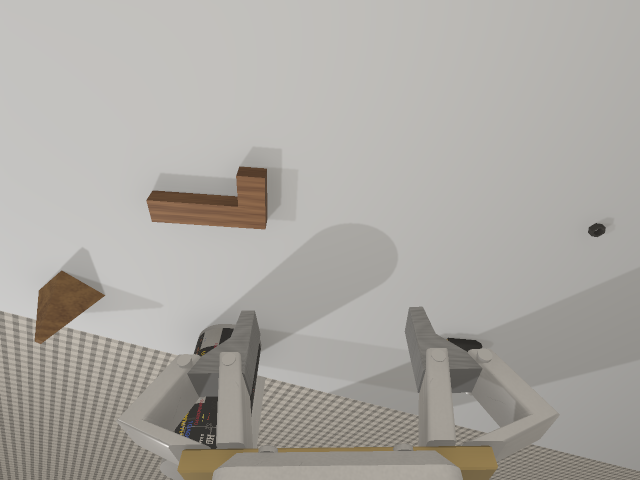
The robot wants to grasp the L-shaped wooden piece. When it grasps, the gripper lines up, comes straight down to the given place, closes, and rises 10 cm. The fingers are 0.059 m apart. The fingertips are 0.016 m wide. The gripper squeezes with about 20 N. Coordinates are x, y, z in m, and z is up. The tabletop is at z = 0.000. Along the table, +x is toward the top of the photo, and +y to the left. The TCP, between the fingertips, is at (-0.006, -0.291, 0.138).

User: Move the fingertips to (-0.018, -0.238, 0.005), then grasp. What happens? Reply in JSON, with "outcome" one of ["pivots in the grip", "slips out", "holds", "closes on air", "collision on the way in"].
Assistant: {"outcome": "holds"}

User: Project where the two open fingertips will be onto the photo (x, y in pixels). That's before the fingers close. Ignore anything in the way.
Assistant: (208, 176) and (293, 174)

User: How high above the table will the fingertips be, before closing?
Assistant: 0.005 m
